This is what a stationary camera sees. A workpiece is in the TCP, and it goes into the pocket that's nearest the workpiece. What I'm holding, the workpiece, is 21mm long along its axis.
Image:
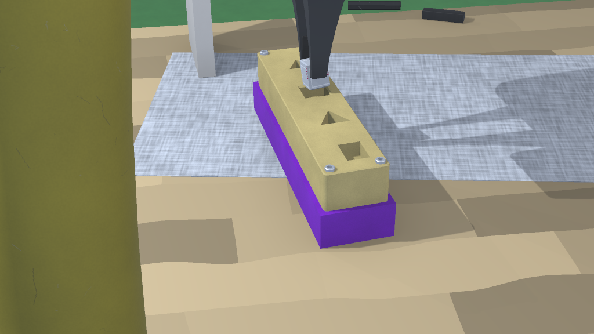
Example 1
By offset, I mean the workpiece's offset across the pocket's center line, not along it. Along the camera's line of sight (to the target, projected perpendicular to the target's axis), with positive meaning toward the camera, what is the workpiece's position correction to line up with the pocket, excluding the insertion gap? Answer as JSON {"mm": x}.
{"mm": 3.5}
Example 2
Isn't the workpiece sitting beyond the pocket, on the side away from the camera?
Yes
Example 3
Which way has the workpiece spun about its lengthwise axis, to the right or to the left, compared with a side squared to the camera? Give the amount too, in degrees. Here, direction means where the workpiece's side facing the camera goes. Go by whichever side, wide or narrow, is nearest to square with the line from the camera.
17° right
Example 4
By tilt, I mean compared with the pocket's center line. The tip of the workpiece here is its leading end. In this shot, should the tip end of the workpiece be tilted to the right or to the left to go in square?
It should be tilted to the left.
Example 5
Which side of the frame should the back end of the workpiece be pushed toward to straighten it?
Right
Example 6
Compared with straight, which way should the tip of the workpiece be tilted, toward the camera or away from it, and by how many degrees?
Away from the camera, 8°
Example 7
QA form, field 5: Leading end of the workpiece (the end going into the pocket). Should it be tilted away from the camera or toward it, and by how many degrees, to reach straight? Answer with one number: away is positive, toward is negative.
8°
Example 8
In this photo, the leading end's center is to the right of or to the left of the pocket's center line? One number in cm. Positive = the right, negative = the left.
+0.12
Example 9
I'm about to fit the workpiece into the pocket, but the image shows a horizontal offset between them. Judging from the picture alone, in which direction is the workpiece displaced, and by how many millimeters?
Right, 1.2 mm.
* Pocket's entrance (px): [315, 90]
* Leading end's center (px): [316, 85]
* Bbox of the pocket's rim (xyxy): [299, 83, 330, 97]
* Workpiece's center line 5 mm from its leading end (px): [315, 79]
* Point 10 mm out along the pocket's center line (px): [315, 78]
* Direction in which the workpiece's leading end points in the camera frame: [0.14, 0.91, 0.40]
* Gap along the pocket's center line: 0.20 cm
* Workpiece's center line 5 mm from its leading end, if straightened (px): [316, 80]
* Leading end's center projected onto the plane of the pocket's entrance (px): [316, 88]
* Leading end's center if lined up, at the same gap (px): [315, 87]
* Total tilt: 11°
